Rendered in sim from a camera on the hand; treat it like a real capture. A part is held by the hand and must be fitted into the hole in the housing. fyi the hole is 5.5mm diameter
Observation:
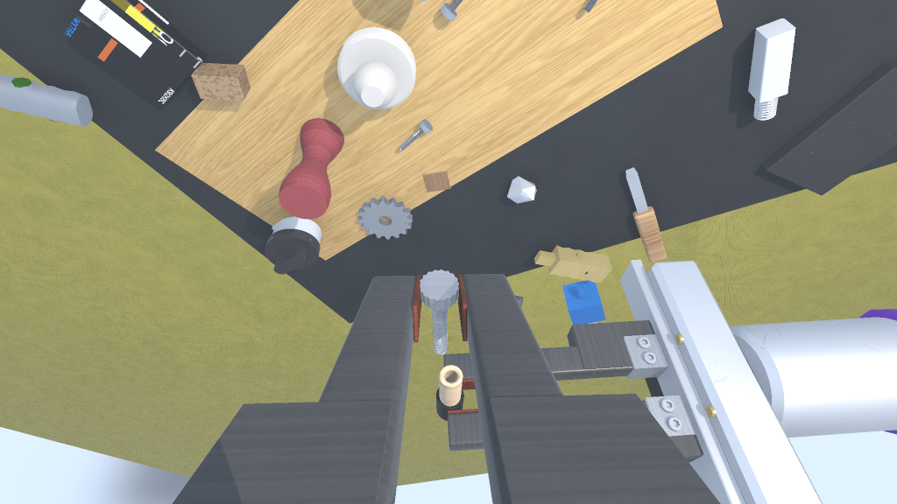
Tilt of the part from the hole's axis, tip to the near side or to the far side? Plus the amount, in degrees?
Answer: 6° to the near side
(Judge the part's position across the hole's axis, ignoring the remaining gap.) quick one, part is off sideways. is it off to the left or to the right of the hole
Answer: to the left
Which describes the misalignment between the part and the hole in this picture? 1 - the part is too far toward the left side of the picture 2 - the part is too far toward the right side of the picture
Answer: 1
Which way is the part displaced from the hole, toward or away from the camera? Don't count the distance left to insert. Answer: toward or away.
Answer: toward
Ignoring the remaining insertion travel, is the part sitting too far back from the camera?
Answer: No.
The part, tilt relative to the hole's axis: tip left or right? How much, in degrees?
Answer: 1° right
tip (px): [440, 349]
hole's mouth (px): [451, 375]
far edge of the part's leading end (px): [440, 343]
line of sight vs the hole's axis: 23°
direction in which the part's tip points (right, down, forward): [0.00, 0.69, 0.72]
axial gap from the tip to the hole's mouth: 28.3 mm
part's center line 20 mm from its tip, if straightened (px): [440, 321]
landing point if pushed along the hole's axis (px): [440, 379]
